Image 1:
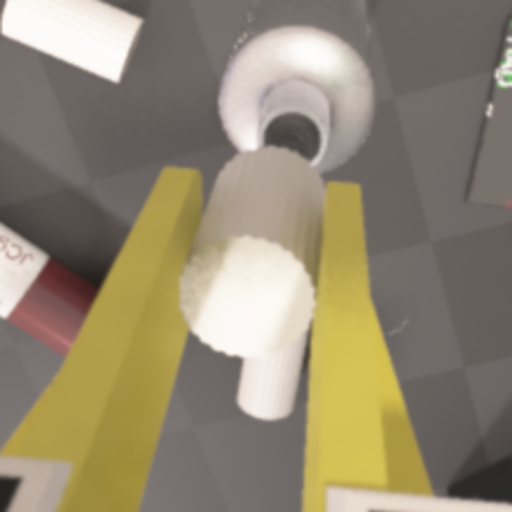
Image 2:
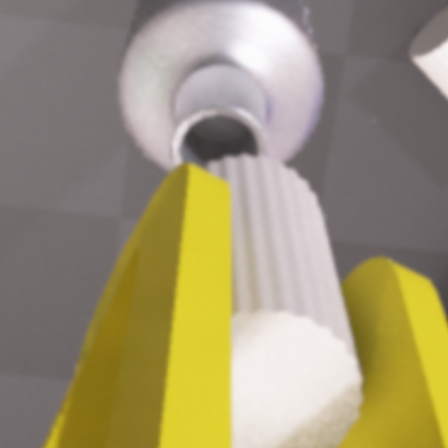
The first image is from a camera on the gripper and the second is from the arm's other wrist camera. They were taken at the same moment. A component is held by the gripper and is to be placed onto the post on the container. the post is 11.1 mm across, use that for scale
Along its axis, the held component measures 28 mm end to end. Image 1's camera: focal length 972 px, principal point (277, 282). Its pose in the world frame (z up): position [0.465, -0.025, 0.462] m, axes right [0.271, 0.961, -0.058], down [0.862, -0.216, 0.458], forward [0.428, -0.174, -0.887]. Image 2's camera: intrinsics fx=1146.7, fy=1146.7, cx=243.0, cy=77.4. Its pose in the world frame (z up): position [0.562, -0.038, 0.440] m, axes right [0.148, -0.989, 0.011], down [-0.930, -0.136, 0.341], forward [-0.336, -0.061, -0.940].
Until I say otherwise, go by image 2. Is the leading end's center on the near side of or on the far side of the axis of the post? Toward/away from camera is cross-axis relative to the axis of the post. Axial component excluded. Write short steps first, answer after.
Image 2: leading end at (243, 226), post at (219, 151)
Image 1: leading end at (270, 199), post at (292, 140)
Let g be the gap along the axis, d the offset away from image 2's camera, and s the offset to the right in image 2
s ≈ 2.5 mm
In image 2 it looks 7.3 mm out along the axis: 0.4 g + 0.92 d - 0.02 s = 7.3
In image 1 it looks 8.2 mm out along the axis: 0.33 g - 0.81 d + 0.49 s = 8.2
Solving: g = 19.7 mm, d = -0.6 mm
Answer: near side
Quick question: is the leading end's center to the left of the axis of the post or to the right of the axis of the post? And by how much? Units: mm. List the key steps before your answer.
Leading end at (243, 226), post at (219, 151)
Gap along the axis ≈ 19.7 mm
Pushed straight on, it lands at (241, 146)
Its miss has a component of 22.2 px right
Scale that way ≈ 8.77 px/mm
Offset = 22.2 / 8.77 = 2.5 mm
Answer: right, 2.5 mm
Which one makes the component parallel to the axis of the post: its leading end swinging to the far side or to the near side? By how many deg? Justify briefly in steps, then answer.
If it were straight, the component would be seen about 27° from end-on
It's seen about 27° from end-on
Its tail end leans 27 - 27 = 0°
Answer: 0°
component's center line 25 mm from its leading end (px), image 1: (248, 286)
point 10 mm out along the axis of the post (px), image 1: (289, 163)
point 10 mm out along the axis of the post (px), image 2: (218, 189)
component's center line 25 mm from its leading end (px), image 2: (258, 376)
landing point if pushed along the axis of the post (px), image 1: (278, 150)
